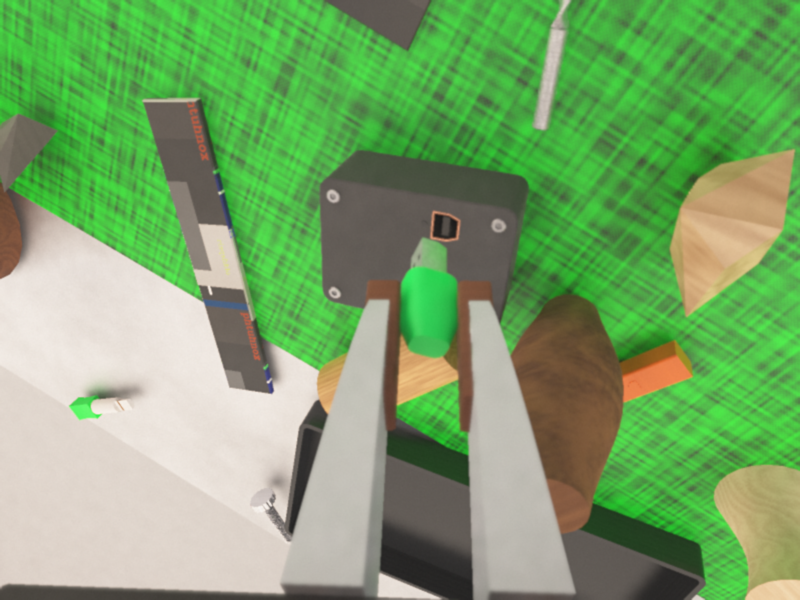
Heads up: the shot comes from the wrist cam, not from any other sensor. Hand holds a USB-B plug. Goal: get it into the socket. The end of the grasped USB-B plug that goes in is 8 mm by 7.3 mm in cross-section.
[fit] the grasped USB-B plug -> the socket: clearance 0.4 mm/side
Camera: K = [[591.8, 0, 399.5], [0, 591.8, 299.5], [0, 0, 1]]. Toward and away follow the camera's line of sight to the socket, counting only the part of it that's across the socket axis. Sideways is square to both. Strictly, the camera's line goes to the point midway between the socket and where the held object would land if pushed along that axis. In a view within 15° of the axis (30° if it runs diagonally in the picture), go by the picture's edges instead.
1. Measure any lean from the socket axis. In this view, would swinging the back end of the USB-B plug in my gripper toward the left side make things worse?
No
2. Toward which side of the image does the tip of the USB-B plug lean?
Left
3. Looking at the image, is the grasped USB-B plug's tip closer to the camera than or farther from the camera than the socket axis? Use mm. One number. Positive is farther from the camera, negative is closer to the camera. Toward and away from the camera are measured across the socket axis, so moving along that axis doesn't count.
-7.3
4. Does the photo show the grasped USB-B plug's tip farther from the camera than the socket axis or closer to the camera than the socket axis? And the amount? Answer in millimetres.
7.3 mm closer
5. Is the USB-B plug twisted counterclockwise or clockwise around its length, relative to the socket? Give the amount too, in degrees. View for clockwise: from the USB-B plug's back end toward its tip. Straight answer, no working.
20 degrees clockwise
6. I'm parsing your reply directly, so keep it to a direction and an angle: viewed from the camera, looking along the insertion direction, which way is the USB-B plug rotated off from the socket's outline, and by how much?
clockwise 20°
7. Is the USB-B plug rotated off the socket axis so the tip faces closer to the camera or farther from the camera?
Closer
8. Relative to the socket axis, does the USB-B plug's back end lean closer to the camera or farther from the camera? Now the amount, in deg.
7 degrees farther
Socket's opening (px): [445, 227]
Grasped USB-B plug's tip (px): [429, 251]
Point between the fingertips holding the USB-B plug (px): [429, 300]
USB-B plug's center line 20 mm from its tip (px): [428, 306]
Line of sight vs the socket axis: 29 degrees
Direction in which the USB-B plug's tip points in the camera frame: [0.04, -0.73, 0.68]
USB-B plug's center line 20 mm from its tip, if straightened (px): [408, 289]
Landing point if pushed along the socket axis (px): [453, 207]
